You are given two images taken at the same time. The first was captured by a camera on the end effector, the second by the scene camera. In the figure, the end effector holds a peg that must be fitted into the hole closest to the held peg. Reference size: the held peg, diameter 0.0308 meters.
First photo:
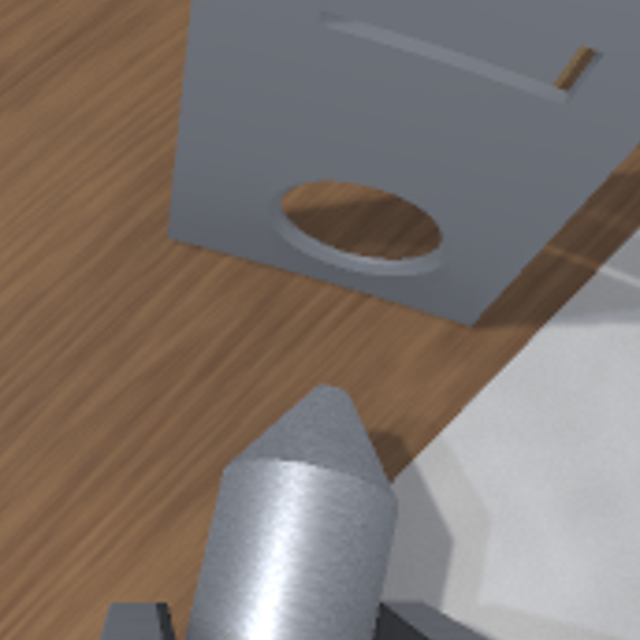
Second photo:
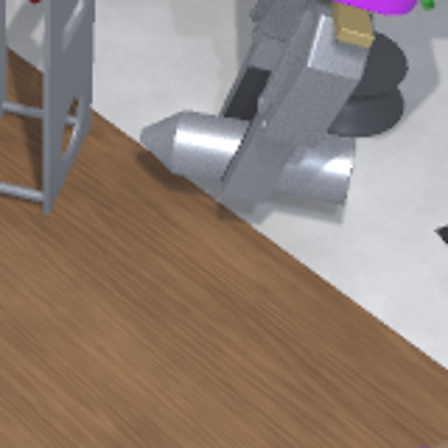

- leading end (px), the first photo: (331, 392)
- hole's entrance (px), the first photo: (358, 231)
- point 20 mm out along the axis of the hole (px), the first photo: (335, 324)
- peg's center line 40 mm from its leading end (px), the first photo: (285, 611)
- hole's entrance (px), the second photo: (73, 126)
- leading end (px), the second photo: (141, 134)
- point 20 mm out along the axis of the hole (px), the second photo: (112, 135)
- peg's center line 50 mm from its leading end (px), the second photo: (243, 153)
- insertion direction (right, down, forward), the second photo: [-0.96, -0.21, 0.17]
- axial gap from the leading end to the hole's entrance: 34.0 mm
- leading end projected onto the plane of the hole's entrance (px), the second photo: (74, 119)
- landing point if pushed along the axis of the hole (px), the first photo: (372, 228)

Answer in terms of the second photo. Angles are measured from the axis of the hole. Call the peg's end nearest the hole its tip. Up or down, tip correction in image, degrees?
Up 2°

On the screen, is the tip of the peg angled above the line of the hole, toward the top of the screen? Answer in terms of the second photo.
No
